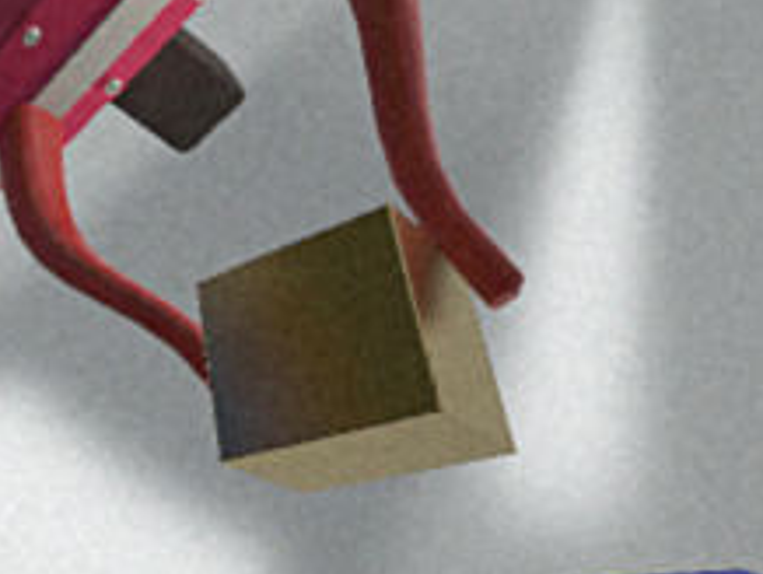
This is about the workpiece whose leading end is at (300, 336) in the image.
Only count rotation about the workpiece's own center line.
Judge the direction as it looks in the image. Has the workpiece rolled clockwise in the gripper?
Yes
